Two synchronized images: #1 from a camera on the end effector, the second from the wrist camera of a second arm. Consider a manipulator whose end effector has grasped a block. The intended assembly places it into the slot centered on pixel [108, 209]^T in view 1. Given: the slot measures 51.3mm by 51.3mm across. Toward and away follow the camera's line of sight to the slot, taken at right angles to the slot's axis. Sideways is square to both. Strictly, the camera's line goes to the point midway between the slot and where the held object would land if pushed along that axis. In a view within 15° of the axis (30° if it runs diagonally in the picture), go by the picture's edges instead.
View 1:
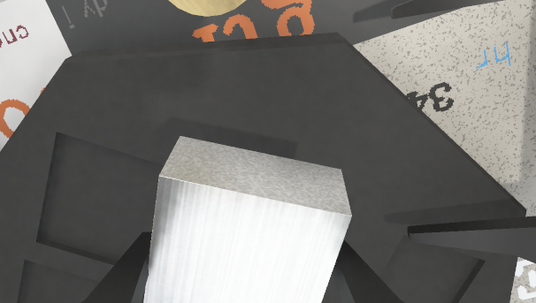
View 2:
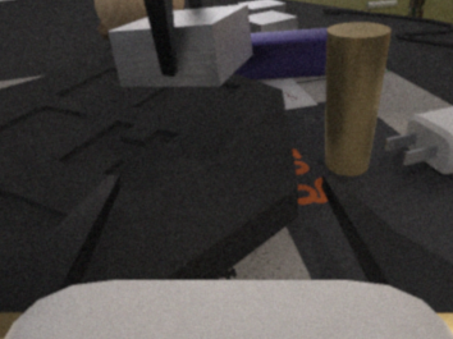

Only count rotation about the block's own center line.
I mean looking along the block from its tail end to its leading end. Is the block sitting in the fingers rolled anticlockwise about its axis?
No
